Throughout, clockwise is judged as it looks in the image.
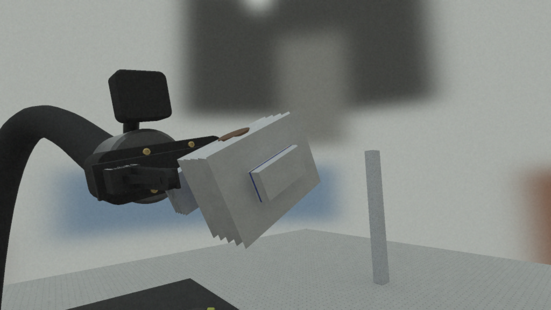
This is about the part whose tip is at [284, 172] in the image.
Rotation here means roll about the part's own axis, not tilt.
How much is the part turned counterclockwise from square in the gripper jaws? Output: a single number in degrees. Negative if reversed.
15
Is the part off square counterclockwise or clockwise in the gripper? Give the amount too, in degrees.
Counterclockwise, 15 degrees
